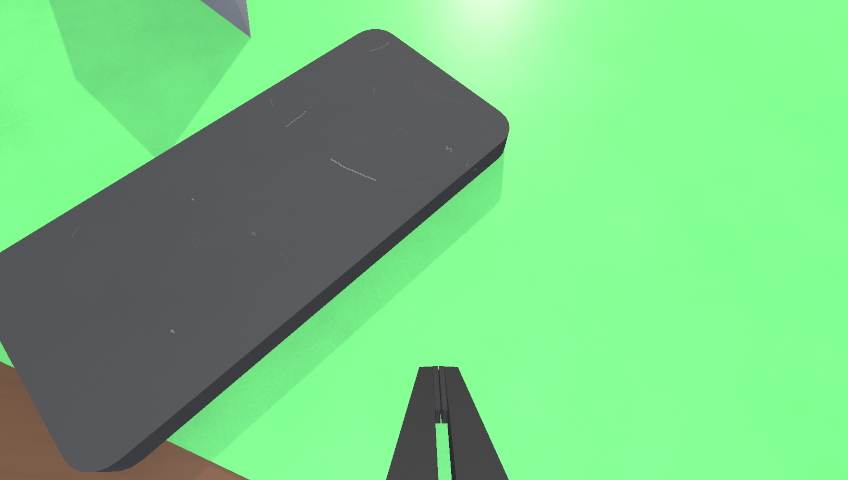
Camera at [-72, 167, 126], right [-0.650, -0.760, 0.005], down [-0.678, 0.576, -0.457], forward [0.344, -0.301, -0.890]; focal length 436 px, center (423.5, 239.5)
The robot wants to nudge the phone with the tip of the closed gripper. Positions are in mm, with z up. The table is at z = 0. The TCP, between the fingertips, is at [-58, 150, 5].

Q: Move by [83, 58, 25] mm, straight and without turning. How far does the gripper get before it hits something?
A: All the way

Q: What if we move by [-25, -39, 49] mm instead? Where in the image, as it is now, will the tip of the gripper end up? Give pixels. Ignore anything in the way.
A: [709, 283]

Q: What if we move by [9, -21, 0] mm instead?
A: [473, 300]
